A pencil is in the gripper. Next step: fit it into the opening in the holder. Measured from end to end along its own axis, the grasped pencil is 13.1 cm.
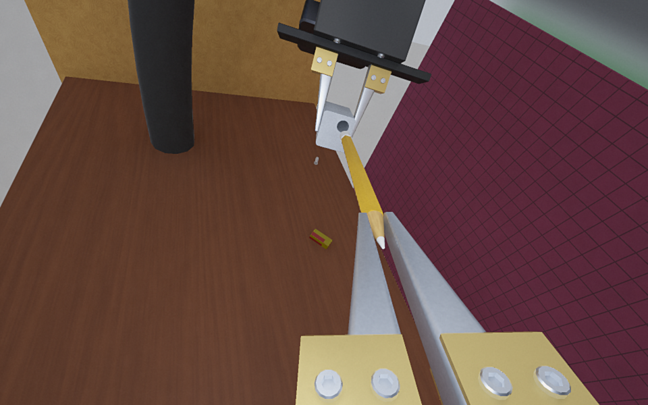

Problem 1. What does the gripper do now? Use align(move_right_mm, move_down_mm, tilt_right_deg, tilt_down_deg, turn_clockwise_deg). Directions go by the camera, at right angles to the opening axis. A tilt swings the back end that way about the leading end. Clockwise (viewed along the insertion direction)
align(0.4, -0.2, 0, 2, 0)
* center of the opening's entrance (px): [342, 126]
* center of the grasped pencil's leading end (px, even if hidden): [344, 135]
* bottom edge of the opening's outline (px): [342, 132]
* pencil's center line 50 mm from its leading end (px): [352, 157]
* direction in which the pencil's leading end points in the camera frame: [-0.01, -0.46, 0.89]
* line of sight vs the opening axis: 14°
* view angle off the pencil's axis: 14°

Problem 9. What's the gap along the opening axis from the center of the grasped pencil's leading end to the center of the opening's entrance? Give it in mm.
Hard to tell when looking along the axis: about 13 to 36 mm. A side view would settle it.
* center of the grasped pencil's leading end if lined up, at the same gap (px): [345, 135]
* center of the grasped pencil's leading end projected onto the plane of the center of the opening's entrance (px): [342, 126]
